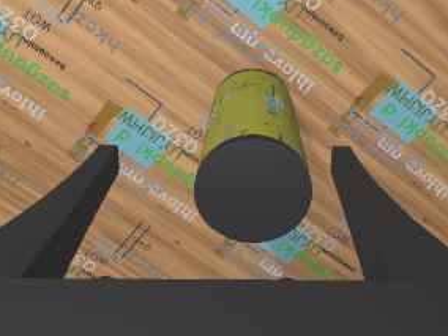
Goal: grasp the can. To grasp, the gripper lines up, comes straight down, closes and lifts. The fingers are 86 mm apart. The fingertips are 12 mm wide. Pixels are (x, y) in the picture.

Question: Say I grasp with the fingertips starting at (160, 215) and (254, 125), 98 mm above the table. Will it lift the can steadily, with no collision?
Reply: No
